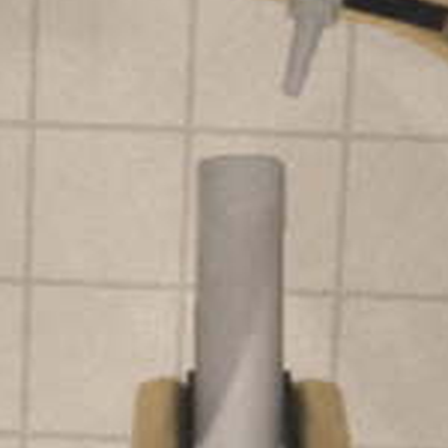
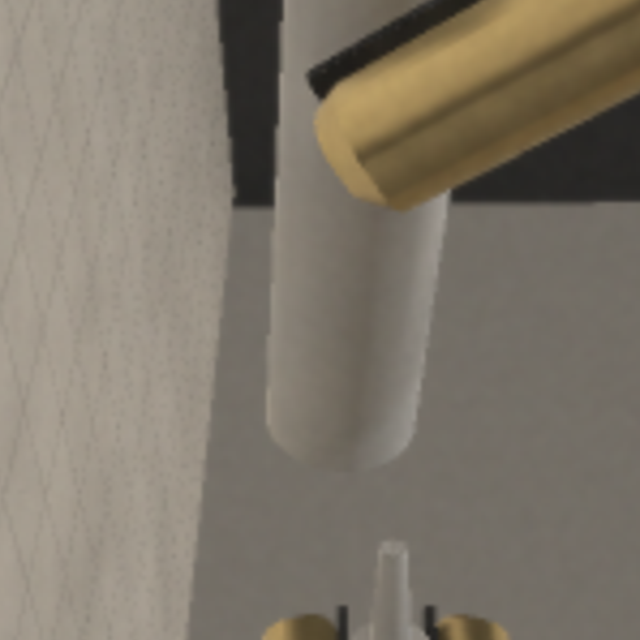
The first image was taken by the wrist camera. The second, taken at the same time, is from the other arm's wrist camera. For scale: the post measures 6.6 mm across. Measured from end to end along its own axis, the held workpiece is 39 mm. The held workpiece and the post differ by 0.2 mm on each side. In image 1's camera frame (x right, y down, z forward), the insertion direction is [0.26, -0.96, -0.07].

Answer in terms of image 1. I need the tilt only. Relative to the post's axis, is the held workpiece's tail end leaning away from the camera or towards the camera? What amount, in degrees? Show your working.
If it were straight, the held workpiece would be seen about 83° from end-on
It's seen about 79° from end-on
Its tail end leans 83 - 79 = 4° towards the camera, so its leading end points away from the camera
Answer: towards, 4°
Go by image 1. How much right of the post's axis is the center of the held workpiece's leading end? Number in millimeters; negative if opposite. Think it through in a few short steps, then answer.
Leading end at (240, 163), post at (290, 94)
Gap along the axis ≈ 8.4 mm
Pushed straight on, it lands at (259, 93)
Its miss has a component of 30.1 px left
Scale that way ≈ 8.69 px/mm
Offset = 30.1 / 8.69 = 3.5 mm
Answer: -3.5
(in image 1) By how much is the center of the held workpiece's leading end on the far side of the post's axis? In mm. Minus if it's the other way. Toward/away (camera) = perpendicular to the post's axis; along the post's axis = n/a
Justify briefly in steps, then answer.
Image 1: leading end at (240, 163), post at (290, 94)
Image 2: leading end at (340, 421), post at (393, 547)
Let g be the gap along the axis, d the offset away from image 1's camera, and s the offset to the right in image 1
s ≈ -3.5 mm
In image 1 it looks 9.0 mm out along the axis: 0.98 g + 0.2 d = 9.0
In image 2 it looks -4.0 mm across the axis (right is positive): -1.0 d + 0.05 s = -4.0
Solving: g = 8.4 mm, d = 3.8 mm
Answer: 3.8
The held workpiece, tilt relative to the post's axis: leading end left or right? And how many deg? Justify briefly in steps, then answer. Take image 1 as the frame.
Leading end at (240, 163)
30 mm back along its center line: (238, 418)
If it were straight, that would be at (173, 407)
The difference has a component of 64.7 px right
At about 8.44 px/mm, that's 64.7 / 8.44 = 7.7 mm
Its tail end leans asin(7.7 / 30) = 15° that way, so its leading end points left
Answer: left, 15°
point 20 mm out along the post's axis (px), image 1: (243, 265)
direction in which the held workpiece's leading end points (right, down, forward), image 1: [0.01, -1.00, 0.01]
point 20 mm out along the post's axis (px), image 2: (400, 288)
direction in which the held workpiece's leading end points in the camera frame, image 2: [-0.06, 0.64, 0.76]
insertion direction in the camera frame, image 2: [0.00, 0.82, 0.57]
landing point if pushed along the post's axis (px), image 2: (340, 521)
